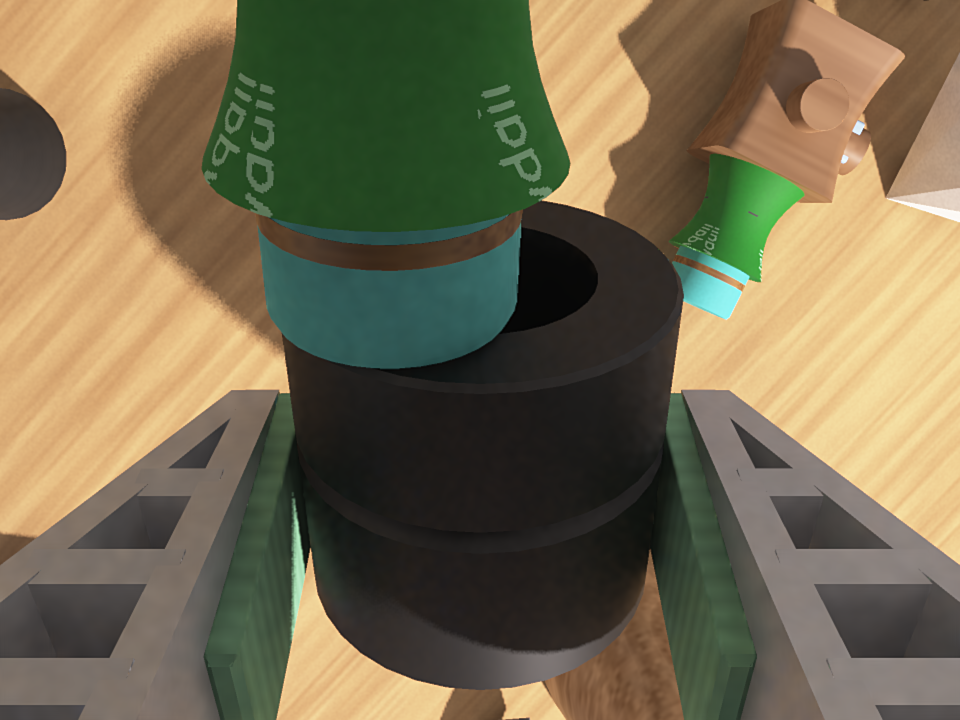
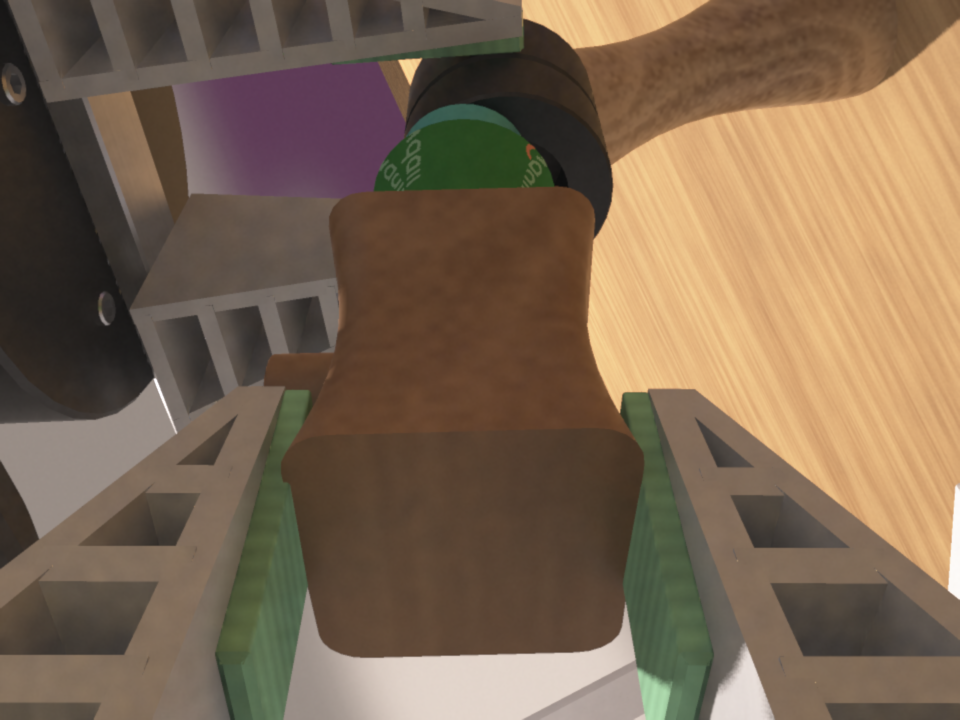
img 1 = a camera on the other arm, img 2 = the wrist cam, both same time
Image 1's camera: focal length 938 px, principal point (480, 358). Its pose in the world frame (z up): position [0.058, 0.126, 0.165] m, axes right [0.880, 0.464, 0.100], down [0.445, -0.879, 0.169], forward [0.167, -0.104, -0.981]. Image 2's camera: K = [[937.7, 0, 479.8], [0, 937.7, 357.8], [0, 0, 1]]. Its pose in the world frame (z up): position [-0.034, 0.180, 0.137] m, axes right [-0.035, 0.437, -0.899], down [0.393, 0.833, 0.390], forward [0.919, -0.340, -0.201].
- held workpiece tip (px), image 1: (393, 304)
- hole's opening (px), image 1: (480, 273)
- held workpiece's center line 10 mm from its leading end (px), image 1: (388, 150)
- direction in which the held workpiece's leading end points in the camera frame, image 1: [-0.03, 0.84, 0.54]
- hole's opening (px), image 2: (505, 195)
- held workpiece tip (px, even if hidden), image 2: (463, 160)
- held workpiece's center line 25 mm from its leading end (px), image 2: (464, 281)
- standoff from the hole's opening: 0.3 mm
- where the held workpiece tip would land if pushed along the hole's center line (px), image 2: (463, 159)
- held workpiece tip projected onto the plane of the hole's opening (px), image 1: (393, 308)
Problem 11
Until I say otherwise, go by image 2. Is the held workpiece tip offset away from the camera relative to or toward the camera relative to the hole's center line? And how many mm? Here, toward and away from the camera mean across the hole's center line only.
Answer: 5.2 mm toward
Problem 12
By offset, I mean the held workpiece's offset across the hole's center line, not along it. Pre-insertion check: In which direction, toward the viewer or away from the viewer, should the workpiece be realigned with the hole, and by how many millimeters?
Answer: Away from the viewer, 5.2 mm
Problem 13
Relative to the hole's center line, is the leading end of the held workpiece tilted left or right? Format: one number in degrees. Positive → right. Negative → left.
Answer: 0
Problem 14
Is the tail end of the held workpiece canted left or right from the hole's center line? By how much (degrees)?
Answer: 0°
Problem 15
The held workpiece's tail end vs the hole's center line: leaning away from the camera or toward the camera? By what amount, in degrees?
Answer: 2° away
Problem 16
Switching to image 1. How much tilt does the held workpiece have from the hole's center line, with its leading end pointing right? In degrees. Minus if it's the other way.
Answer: -2
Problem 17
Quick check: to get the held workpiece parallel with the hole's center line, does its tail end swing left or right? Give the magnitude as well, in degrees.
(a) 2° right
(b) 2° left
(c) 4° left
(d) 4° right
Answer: b
